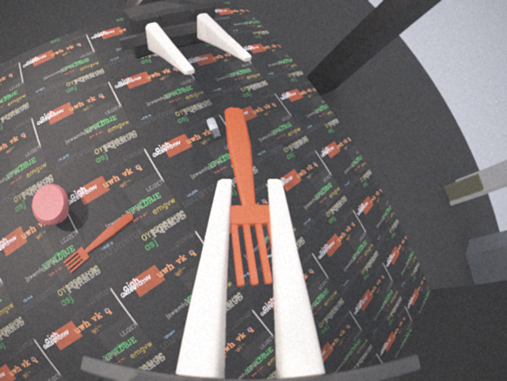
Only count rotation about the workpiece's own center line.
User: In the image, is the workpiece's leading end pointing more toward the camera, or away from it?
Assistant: away

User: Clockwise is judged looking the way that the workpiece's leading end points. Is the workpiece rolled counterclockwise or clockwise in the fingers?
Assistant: clockwise

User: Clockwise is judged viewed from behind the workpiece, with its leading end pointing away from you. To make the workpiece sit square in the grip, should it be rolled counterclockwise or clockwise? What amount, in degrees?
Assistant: 7° counterclockwise

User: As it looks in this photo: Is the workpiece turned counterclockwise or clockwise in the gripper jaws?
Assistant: clockwise

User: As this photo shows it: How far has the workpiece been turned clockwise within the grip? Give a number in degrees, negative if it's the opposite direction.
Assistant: 7
